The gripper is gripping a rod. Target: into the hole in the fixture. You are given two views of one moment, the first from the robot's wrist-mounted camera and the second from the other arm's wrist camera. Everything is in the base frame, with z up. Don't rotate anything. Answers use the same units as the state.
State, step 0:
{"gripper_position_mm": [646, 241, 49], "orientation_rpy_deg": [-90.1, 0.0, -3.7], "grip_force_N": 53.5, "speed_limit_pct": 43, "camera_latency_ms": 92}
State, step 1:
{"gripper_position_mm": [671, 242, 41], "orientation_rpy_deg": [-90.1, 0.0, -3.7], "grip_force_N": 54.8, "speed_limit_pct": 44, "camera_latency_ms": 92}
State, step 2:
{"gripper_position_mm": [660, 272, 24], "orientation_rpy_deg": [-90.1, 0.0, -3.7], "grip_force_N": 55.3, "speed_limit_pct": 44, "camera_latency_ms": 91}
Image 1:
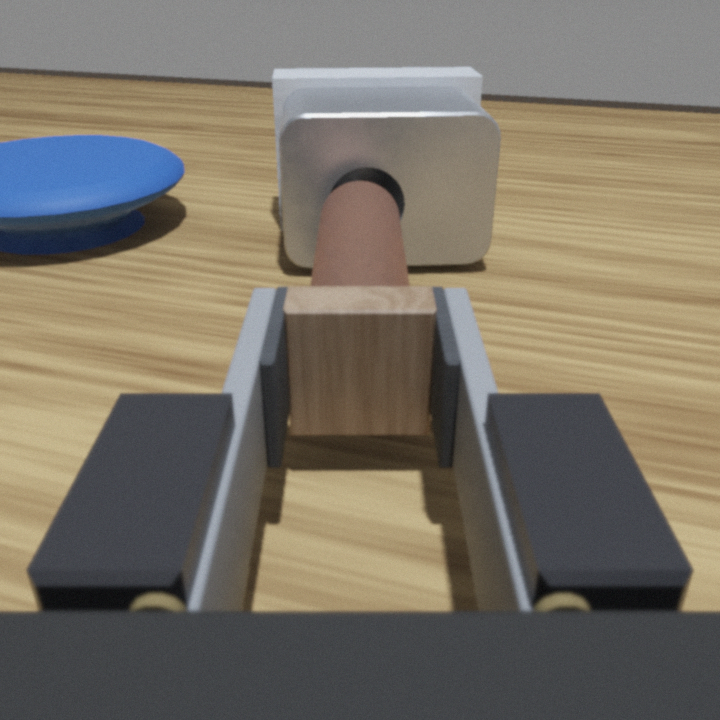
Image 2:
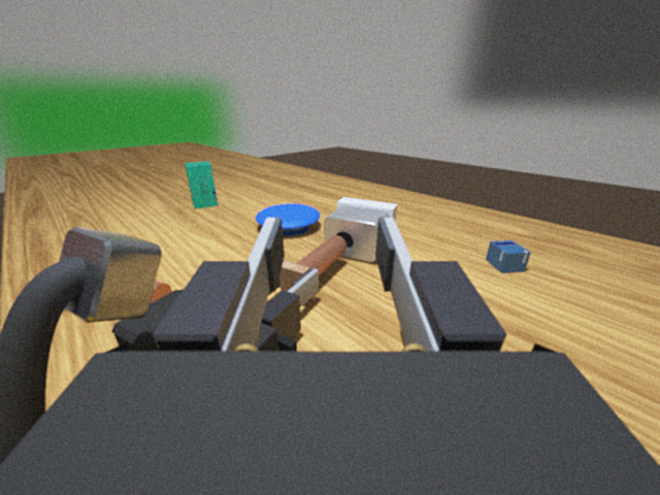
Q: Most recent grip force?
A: 55.3 N
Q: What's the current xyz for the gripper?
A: [660, 272, 24]
